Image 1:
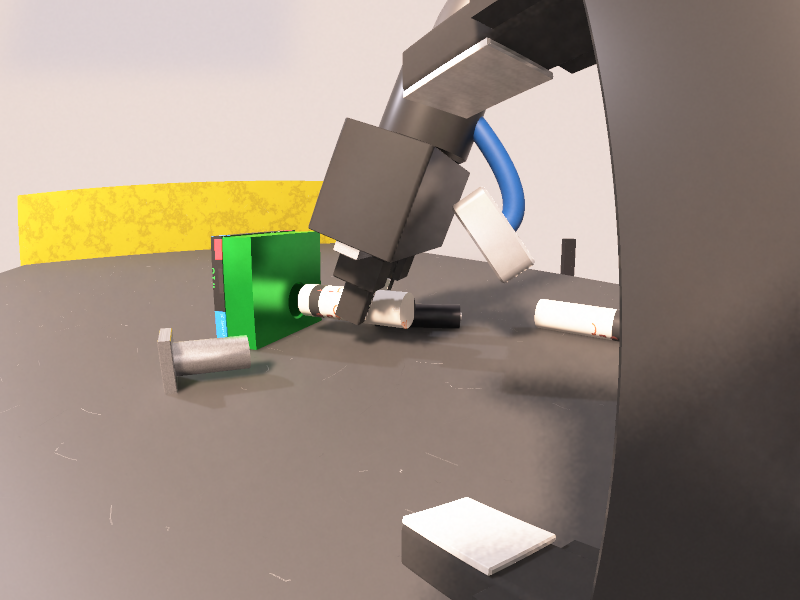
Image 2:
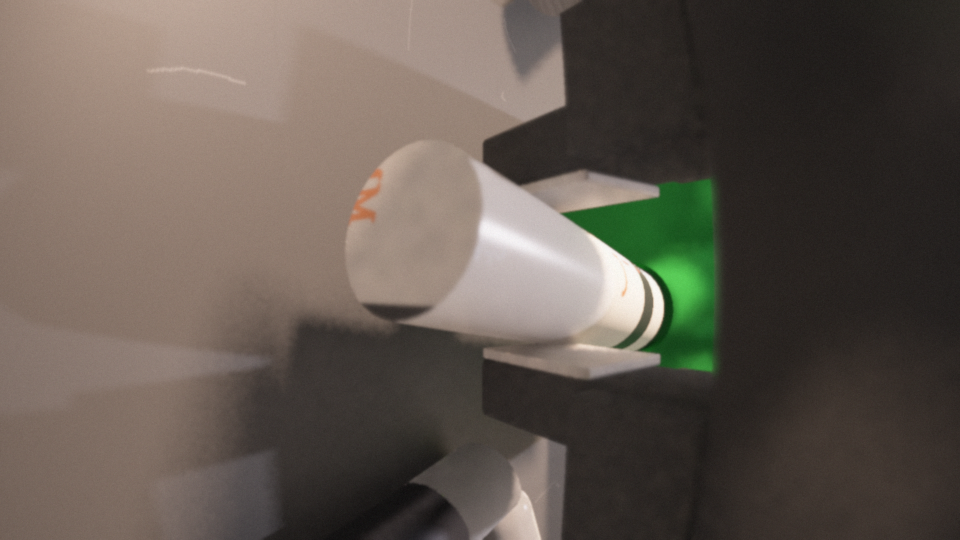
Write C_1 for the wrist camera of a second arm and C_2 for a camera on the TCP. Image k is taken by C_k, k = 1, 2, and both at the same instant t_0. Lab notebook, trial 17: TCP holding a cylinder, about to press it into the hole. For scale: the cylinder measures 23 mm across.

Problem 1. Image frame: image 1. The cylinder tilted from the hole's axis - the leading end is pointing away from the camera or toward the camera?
Away

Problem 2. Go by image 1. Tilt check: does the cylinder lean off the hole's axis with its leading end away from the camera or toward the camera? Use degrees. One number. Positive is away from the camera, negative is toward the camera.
7

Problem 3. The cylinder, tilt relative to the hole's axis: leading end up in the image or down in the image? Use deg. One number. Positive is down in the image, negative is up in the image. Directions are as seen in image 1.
-1
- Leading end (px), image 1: [307, 299]
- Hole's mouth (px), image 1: [298, 300]
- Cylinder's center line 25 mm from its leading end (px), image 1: [336, 302]
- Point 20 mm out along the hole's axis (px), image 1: [322, 302]
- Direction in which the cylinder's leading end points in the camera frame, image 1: [-0.89, -0.09, 0.44]
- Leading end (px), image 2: [621, 309]
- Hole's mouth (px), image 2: [627, 309]
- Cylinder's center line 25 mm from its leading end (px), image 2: [584, 295]
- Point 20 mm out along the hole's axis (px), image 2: [601, 310]
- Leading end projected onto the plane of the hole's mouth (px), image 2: [630, 309]
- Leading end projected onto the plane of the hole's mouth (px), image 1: [298, 298]

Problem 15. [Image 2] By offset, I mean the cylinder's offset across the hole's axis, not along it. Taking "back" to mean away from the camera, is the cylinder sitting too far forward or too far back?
too far forward
